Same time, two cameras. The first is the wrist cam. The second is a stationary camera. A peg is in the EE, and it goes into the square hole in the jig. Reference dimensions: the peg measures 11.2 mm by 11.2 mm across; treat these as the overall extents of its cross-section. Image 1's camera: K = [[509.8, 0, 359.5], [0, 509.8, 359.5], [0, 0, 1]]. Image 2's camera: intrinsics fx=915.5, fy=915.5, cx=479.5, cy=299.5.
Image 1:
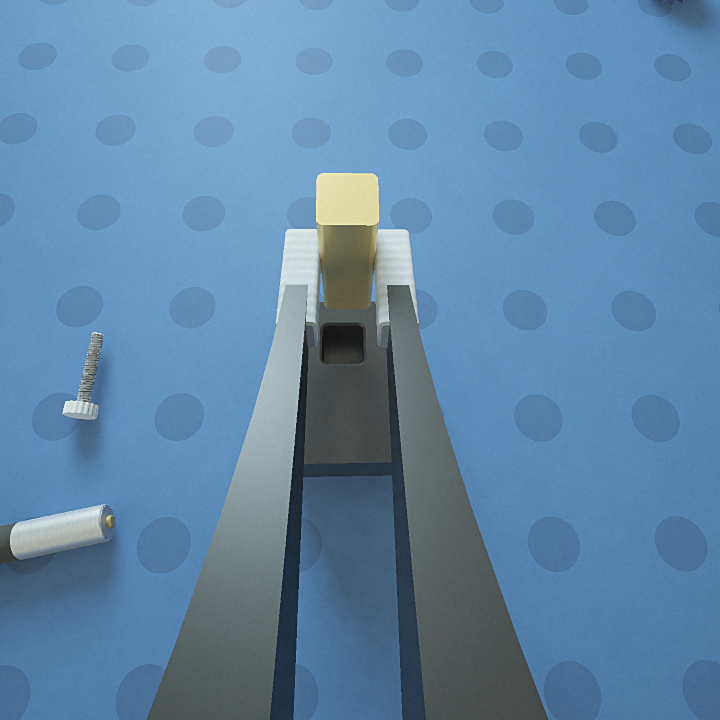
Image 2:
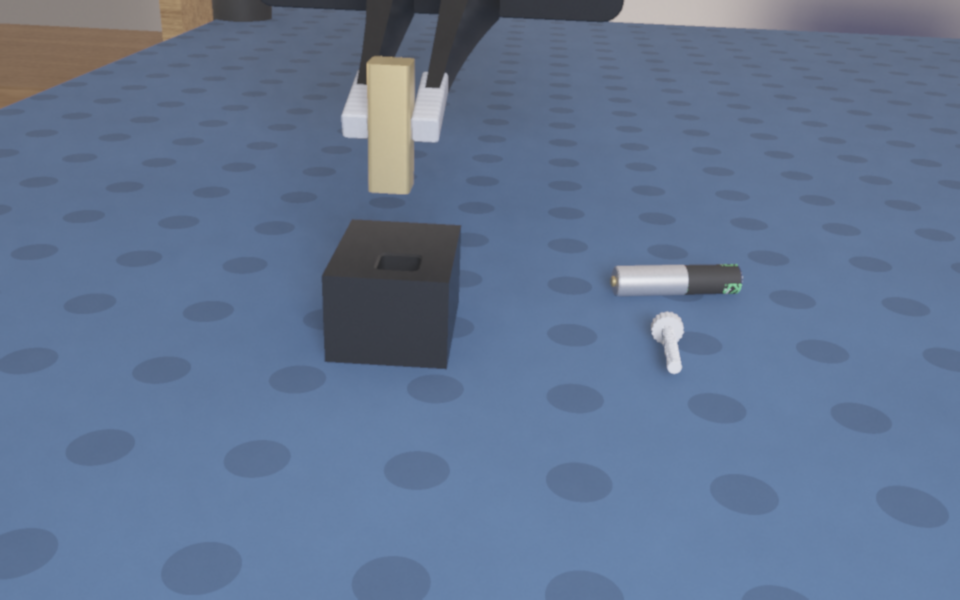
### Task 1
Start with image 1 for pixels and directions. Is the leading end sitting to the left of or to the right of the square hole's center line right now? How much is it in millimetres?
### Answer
right, 1.4 mm
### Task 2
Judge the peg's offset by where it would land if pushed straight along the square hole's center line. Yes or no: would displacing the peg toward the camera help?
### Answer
Yes
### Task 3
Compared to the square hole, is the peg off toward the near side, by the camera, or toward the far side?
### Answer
Toward the far side, 4.9 mm.
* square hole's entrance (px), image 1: [342, 343]
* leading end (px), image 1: [347, 287]
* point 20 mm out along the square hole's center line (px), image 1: [342, 313]
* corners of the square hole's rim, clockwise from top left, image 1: [322, 324], [363, 324], [364, 363], [321, 363]
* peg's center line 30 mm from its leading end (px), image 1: [347, 212]
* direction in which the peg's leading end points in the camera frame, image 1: [-0.02, 0.34, 0.94]
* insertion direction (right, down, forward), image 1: [-0.02, 0.34, 0.94]
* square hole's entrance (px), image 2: [398, 261]
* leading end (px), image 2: [391, 186]
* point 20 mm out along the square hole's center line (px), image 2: [398, 195]
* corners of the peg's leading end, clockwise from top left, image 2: [374, 179], [414, 181], [408, 194], [367, 192]
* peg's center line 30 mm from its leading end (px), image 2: [391, 76]
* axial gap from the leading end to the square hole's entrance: 24.1 mm
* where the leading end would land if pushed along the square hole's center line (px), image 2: [391, 267]
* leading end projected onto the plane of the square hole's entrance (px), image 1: [347, 327]
